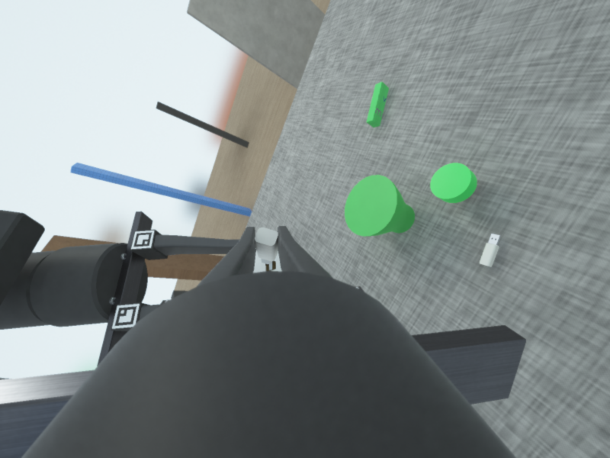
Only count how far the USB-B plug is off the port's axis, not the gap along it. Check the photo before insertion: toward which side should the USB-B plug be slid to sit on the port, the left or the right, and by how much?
The right, 2 mm

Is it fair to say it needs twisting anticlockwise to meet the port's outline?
Yes

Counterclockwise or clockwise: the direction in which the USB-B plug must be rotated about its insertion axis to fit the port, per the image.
counterclockwise

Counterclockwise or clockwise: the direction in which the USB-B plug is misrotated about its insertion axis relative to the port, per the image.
clockwise

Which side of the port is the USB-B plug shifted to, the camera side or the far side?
The far side, 2 mm.

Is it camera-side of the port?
No.
